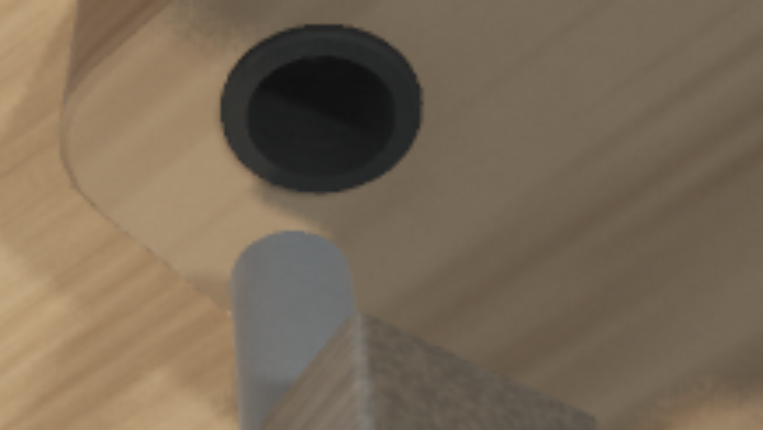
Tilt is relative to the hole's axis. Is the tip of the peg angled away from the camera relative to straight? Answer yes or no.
yes

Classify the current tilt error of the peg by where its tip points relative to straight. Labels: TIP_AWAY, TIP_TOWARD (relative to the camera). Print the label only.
TIP_AWAY

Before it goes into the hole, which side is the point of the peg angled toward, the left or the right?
It's angled toward the left.

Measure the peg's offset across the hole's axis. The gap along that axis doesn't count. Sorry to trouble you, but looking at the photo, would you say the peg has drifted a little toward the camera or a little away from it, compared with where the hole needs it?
away

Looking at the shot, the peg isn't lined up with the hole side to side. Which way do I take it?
Right
